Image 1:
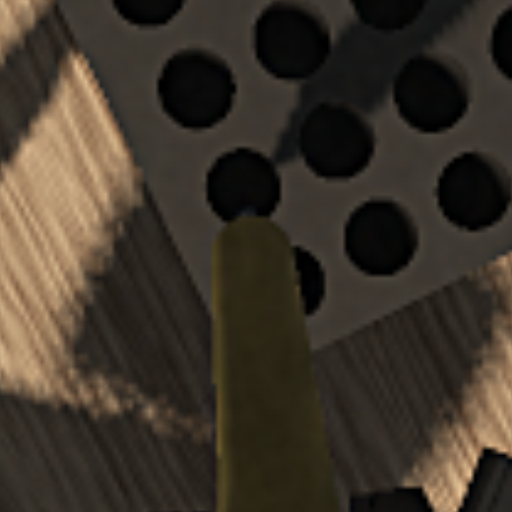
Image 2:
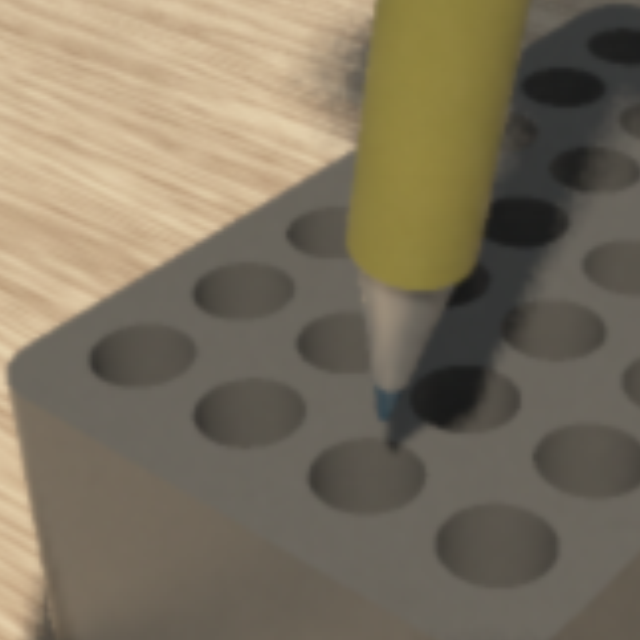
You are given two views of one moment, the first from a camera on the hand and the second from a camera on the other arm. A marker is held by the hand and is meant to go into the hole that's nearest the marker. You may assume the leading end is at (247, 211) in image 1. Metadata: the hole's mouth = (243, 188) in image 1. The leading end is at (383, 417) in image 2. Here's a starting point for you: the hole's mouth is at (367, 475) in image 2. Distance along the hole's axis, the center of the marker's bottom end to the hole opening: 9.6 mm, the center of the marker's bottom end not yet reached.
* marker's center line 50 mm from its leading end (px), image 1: (258, 319)
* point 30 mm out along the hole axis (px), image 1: (243, 193)
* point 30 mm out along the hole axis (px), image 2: (361, 222)
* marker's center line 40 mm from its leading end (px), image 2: (437, 92)
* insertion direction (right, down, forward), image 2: [0.01, 0.79, 0.62]
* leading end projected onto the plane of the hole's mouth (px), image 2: (384, 492)
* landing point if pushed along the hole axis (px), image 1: (246, 209)

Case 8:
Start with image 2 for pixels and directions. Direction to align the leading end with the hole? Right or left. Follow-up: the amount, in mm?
left, 1.7 mm

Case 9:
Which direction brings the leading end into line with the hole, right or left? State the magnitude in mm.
left, 1.7 mm

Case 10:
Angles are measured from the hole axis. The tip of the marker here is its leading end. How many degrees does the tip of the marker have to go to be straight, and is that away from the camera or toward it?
11.6°, toward the camera

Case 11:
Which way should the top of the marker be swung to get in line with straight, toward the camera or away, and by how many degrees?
Away from the camera, 11.6°

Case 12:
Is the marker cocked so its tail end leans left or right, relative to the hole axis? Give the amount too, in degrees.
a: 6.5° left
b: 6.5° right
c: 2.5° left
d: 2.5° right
b

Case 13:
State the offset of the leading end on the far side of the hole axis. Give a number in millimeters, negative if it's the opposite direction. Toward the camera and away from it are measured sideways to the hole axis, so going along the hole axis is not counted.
-2.7

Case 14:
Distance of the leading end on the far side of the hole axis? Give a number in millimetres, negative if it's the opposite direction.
-2.7

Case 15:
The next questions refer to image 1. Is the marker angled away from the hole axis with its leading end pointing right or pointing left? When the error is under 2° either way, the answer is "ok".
ok
